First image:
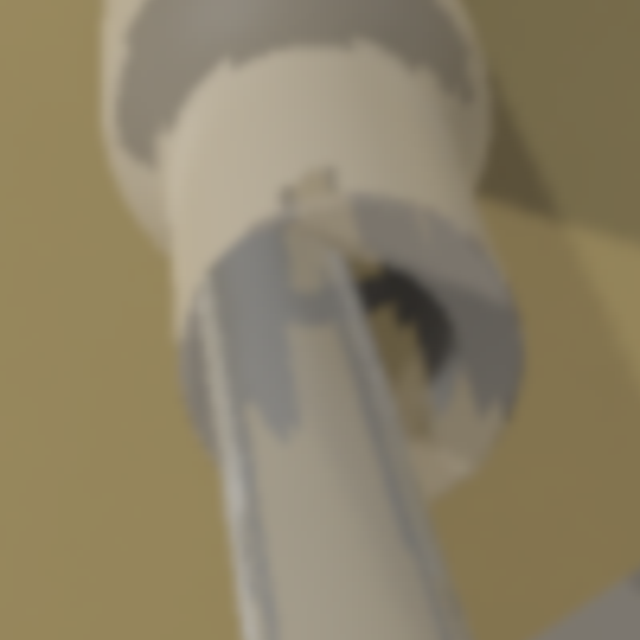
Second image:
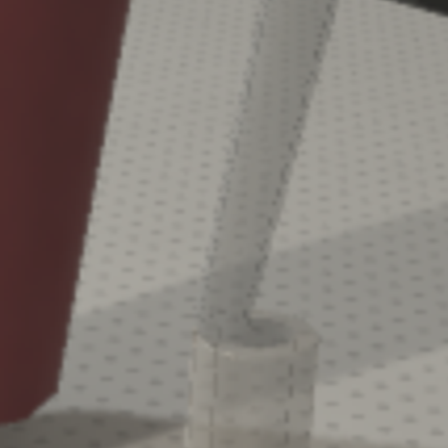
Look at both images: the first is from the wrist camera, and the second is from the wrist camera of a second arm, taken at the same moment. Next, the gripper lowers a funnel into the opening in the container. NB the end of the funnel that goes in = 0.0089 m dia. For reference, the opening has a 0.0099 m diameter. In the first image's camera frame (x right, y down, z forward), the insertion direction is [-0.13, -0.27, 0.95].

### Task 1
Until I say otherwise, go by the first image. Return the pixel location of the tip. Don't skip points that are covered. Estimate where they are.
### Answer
(277, 301)
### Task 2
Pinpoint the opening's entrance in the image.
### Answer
(353, 362)
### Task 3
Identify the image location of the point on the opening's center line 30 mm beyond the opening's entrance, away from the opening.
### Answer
(406, 603)
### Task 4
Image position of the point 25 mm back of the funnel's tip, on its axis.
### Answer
(341, 575)
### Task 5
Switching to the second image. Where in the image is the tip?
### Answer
(219, 326)
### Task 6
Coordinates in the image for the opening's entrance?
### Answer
(256, 332)
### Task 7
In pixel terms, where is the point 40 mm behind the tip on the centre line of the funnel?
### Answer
(294, 21)
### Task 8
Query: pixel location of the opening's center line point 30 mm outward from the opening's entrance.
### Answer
(275, 99)
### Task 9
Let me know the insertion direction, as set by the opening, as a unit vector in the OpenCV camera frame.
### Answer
[-0.02, 0.87, 0.50]
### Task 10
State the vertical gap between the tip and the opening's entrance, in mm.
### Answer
0.7 mm
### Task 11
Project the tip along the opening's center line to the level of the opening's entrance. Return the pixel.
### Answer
(219, 331)
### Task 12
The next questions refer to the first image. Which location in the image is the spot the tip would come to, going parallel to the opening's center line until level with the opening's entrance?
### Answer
(276, 296)
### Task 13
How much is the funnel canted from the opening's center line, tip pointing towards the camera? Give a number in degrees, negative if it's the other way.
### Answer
+9.3
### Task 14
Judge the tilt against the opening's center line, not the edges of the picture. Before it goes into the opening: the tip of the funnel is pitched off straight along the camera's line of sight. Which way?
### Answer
Toward the lens
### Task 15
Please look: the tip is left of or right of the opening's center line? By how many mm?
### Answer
left, 2.9 mm
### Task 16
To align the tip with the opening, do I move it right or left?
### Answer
right
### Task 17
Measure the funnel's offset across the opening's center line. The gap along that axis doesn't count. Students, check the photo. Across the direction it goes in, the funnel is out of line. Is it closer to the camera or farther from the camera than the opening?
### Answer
Closer
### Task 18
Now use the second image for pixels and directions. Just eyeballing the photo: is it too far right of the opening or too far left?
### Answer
It's too far left.
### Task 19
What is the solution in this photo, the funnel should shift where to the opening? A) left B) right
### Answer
B
